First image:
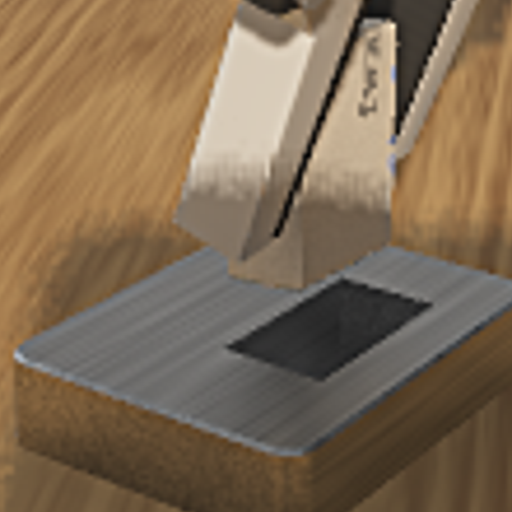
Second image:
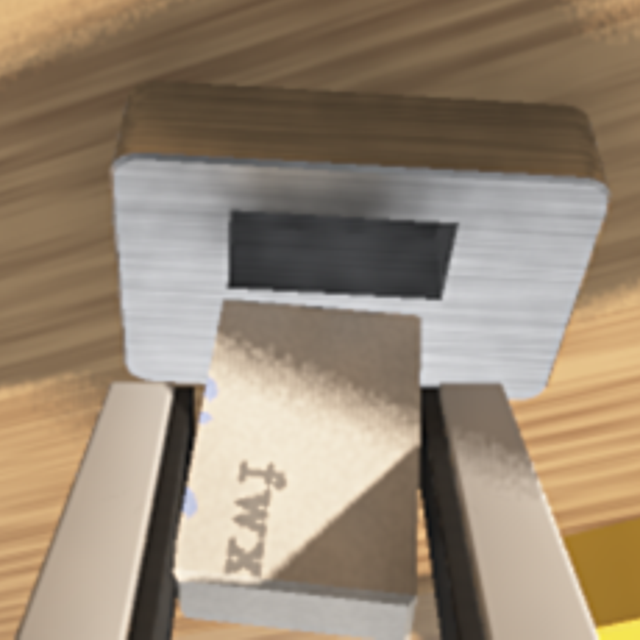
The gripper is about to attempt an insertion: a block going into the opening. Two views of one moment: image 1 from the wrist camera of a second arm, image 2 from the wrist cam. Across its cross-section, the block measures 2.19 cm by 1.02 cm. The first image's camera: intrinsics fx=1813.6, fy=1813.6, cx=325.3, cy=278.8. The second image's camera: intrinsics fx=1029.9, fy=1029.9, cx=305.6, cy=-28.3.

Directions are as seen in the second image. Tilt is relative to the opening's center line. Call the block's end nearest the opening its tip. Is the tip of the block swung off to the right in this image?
Yes.
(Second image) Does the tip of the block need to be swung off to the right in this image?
No.
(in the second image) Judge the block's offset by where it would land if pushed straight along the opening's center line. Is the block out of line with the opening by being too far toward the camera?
No
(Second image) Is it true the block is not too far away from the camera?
No
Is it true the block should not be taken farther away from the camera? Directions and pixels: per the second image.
Yes
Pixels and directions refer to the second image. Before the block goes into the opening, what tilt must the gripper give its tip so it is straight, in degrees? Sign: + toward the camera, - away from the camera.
-3.1°
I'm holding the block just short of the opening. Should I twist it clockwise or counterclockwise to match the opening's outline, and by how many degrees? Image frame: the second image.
Clockwise, 3.5 degrees.
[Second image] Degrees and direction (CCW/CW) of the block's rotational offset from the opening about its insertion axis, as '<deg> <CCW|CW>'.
3.5 CCW
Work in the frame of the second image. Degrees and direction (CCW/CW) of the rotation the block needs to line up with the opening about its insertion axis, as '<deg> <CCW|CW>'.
3.5 CW
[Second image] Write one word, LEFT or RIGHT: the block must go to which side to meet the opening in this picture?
RIGHT
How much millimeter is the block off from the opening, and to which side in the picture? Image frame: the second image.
2.0 mm to the left
